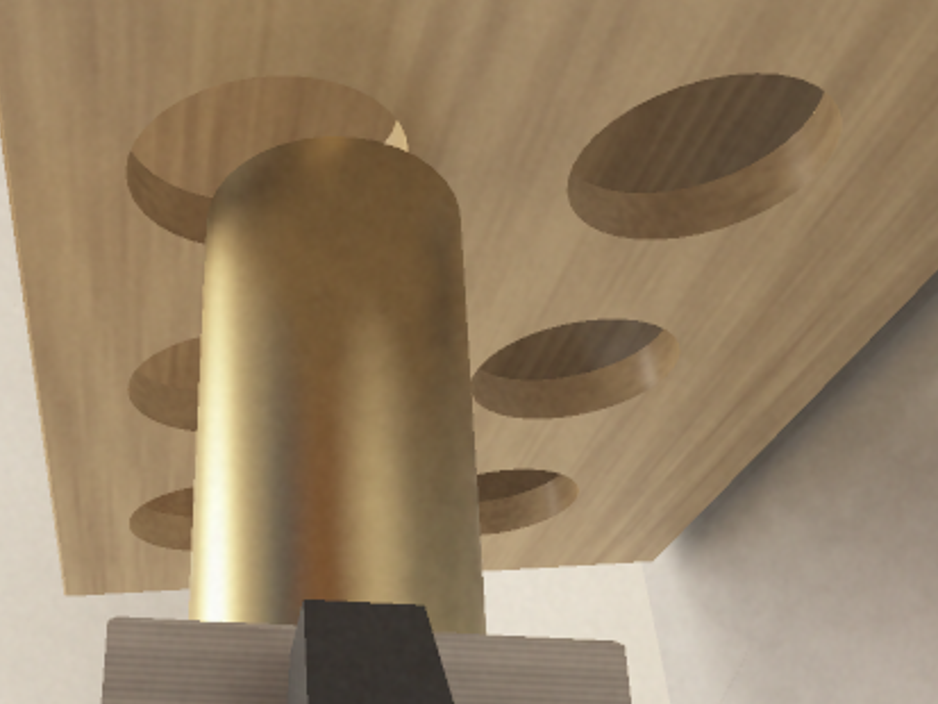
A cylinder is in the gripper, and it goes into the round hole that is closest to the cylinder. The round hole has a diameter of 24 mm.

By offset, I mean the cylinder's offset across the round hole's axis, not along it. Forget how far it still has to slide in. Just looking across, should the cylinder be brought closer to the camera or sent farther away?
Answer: closer
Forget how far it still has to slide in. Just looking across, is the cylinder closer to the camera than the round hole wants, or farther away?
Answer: farther away
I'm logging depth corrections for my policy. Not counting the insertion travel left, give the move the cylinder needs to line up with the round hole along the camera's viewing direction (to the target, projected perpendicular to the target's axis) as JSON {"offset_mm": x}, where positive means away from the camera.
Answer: {"offset_mm": -3.9}
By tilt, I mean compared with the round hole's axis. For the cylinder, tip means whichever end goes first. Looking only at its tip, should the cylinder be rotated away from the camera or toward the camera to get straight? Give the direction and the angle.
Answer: Toward the camera, 8°
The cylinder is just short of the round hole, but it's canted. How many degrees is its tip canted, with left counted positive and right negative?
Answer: -6°
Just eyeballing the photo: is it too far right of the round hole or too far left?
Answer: It's too far right.
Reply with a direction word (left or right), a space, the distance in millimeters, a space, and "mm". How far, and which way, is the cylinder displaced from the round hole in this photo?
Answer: right 5.0 mm
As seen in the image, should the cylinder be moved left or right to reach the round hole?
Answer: Left
